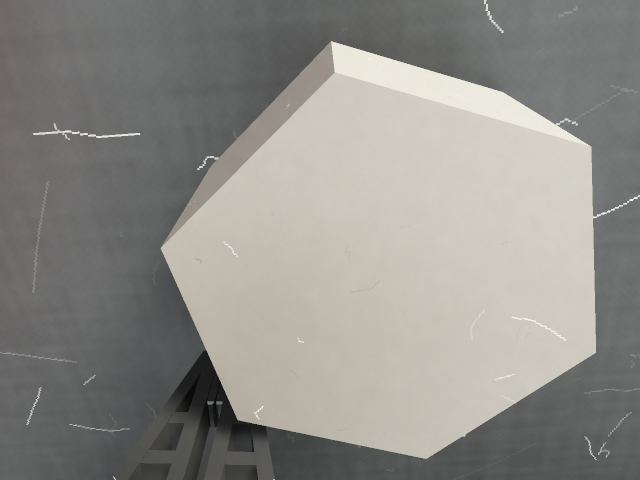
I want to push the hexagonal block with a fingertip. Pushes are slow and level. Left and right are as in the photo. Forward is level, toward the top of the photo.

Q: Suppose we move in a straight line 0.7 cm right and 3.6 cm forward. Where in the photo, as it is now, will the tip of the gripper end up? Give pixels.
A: (252, 206)

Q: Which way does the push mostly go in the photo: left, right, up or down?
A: up

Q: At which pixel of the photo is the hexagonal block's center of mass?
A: (377, 246)

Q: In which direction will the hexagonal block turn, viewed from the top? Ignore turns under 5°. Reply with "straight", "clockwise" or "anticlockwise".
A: clockwise
